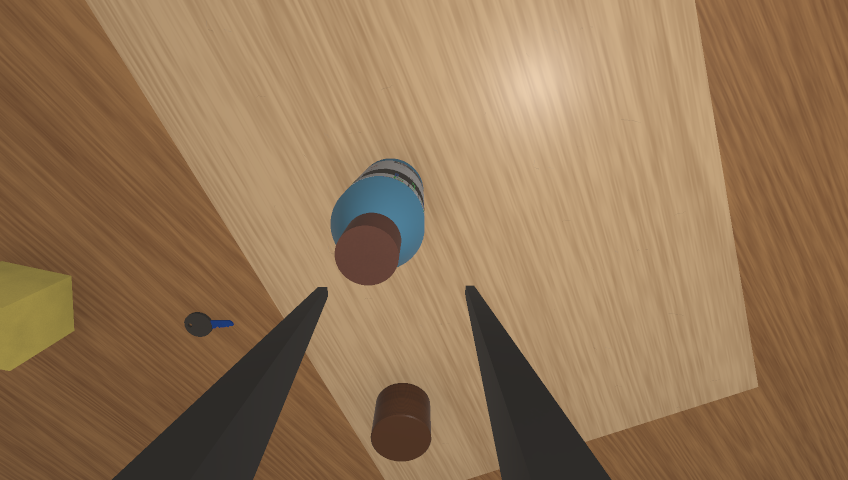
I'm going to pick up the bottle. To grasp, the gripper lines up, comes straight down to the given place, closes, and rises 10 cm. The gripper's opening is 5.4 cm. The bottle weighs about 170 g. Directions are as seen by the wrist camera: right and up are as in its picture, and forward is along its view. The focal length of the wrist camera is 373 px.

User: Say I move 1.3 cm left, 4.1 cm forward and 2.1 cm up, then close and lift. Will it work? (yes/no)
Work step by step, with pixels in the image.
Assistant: Open fingertips: (322, 238) and (429, 238)
Their height above the table: 11.8 cm
Way in: clear.
The fingers overlap it by 2.6 cm from their tips.
Width at the pads: 3.0 cm
Once gripped, the pads press on it about 30° from head-on.
Weight: about 170 g
Center of mass: (384, 209), 0.1 cm horizontally from the middle of where it's gripped
The pads can hold that.
Answer: yes
